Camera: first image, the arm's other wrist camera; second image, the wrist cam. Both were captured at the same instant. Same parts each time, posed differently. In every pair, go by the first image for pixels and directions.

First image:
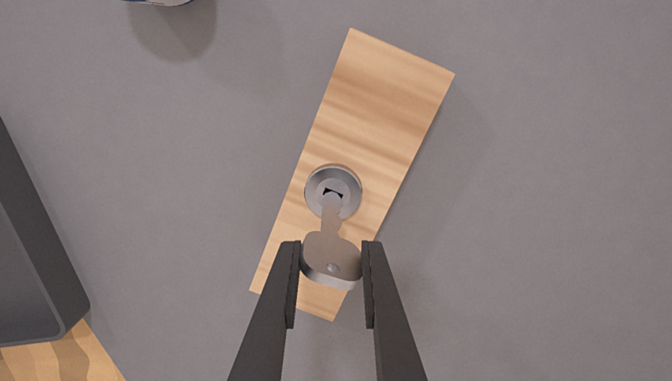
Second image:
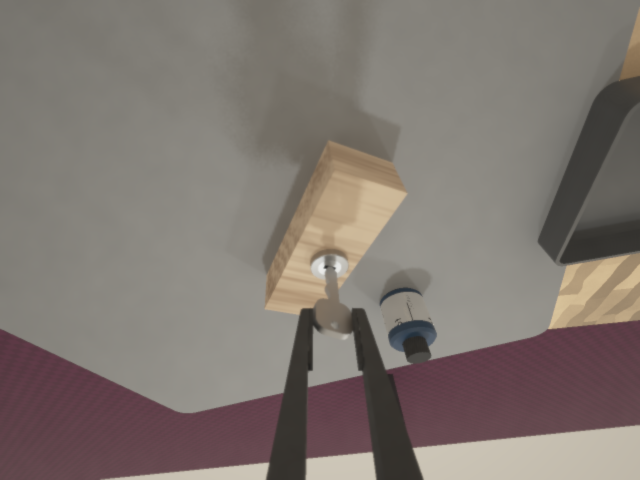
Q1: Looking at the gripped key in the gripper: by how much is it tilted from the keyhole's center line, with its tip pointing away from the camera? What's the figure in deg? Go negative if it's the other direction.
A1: -9
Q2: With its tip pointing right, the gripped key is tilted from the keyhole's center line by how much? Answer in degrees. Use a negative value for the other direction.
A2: -6
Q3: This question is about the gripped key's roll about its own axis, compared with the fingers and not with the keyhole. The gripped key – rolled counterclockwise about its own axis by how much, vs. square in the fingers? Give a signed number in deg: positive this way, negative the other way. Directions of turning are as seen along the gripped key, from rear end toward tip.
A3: -22

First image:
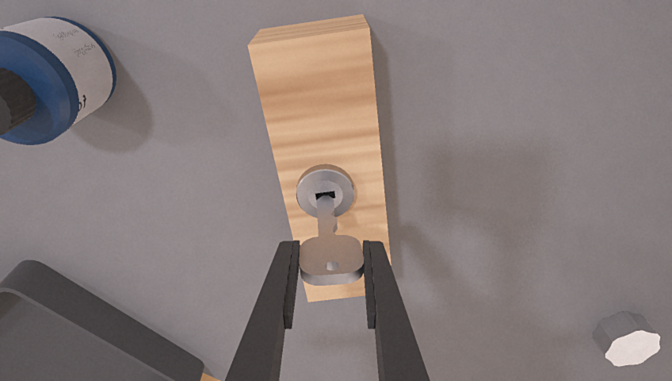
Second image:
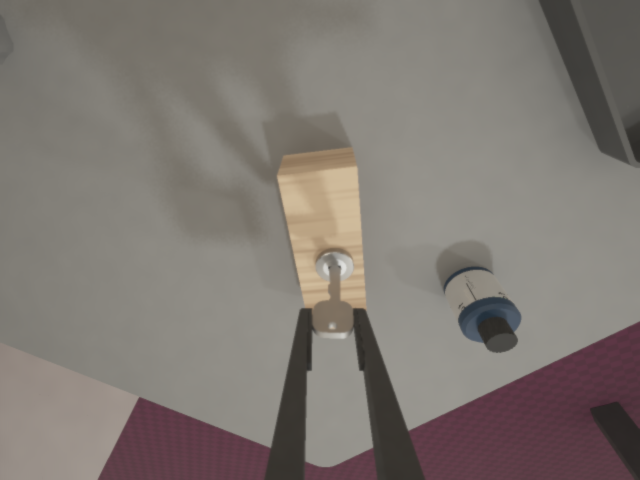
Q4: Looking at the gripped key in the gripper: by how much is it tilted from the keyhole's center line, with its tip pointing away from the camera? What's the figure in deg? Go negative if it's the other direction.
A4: +2
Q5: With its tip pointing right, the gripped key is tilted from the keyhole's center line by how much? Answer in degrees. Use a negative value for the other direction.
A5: -3
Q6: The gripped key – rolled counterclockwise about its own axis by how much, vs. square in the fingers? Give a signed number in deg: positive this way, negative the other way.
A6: +2

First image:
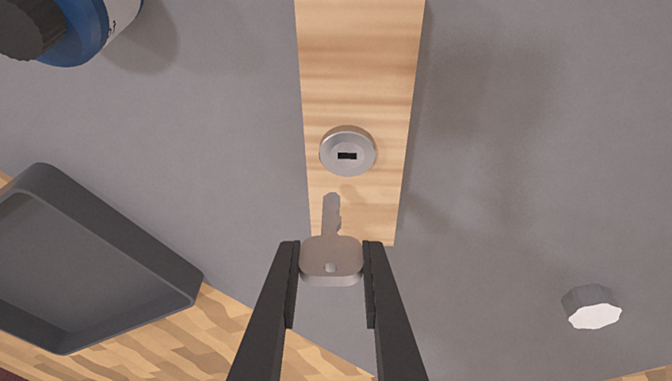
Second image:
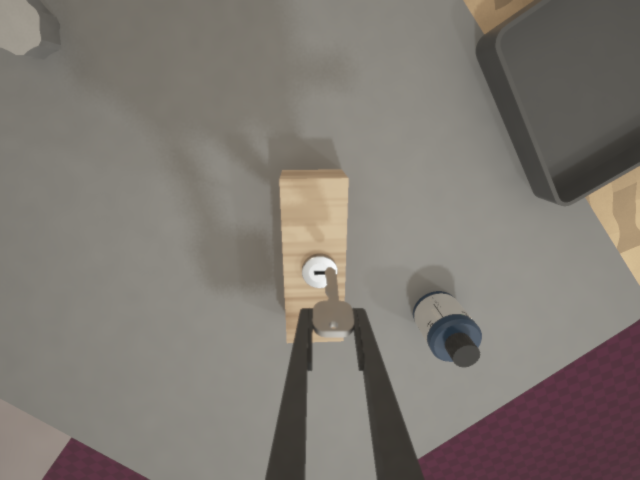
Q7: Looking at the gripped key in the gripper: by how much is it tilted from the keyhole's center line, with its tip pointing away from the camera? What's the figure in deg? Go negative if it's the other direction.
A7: +12
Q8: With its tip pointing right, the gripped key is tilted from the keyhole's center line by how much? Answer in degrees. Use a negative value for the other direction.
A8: -2
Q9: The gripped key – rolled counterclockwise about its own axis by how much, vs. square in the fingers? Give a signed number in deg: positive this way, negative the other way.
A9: 0

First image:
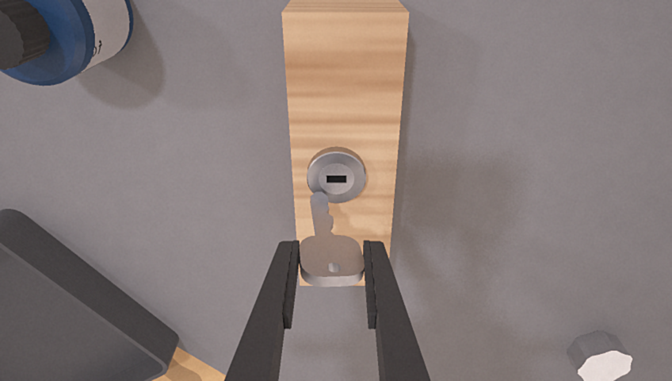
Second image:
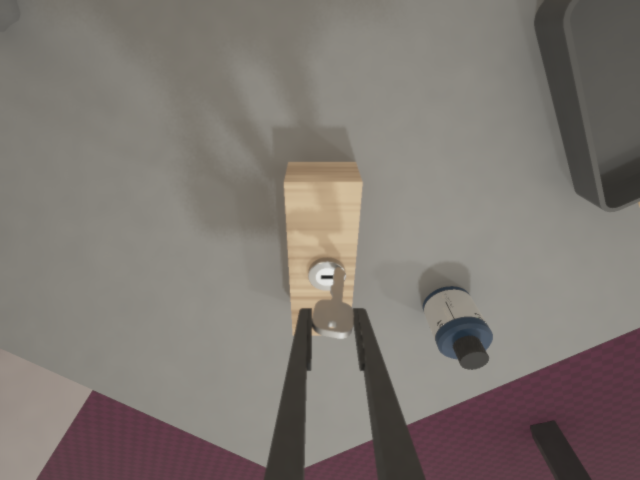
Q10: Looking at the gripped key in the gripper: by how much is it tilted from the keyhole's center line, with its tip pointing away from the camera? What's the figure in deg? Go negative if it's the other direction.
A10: 0
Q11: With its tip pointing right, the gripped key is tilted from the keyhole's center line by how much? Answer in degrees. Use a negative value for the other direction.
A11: -8
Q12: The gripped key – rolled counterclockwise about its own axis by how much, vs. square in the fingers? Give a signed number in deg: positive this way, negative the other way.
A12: -5

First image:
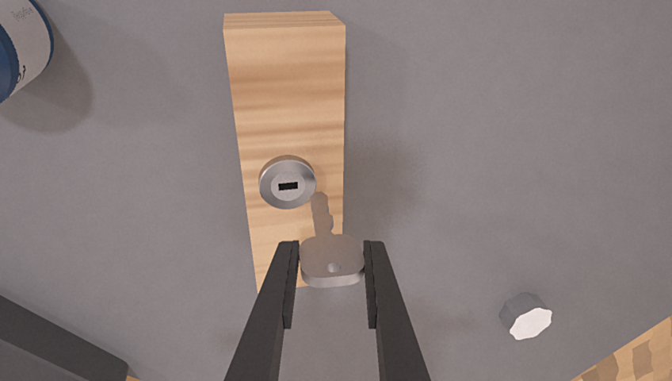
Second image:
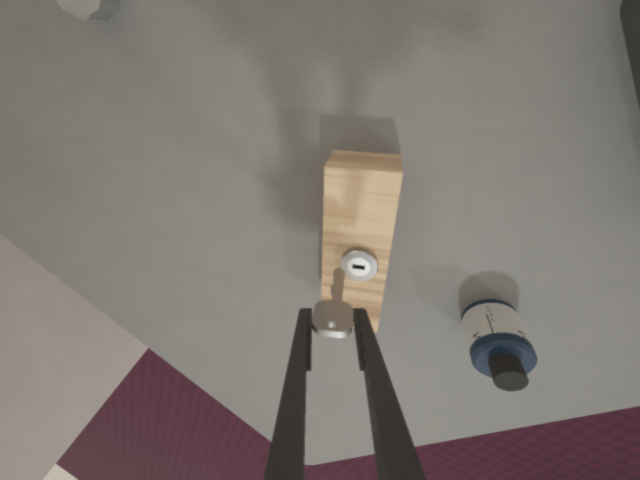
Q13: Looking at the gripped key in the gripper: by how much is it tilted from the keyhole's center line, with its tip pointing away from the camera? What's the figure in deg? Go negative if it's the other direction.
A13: +1
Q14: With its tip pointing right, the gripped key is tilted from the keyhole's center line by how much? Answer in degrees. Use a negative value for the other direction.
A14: +4
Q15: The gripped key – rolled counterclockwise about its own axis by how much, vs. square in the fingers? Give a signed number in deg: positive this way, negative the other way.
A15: 0

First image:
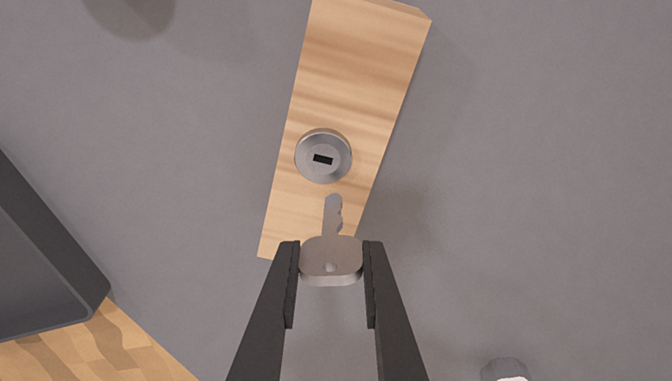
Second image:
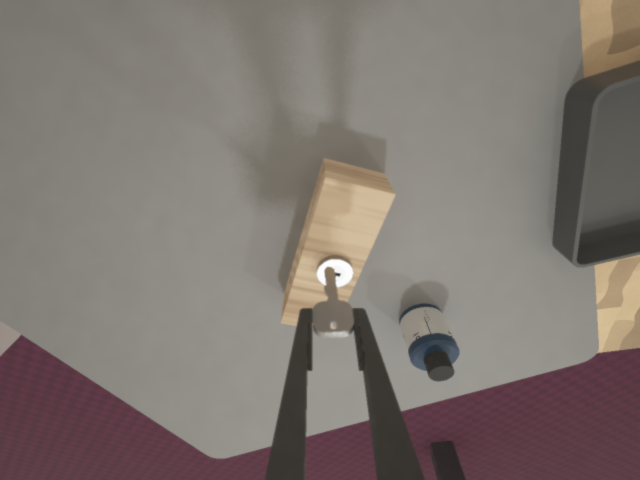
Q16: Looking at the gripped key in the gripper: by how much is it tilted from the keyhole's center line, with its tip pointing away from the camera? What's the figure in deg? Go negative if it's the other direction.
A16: 0
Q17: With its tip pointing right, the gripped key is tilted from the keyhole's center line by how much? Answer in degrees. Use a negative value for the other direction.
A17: +1
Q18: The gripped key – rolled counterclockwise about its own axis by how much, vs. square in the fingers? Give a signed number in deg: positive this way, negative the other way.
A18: +3
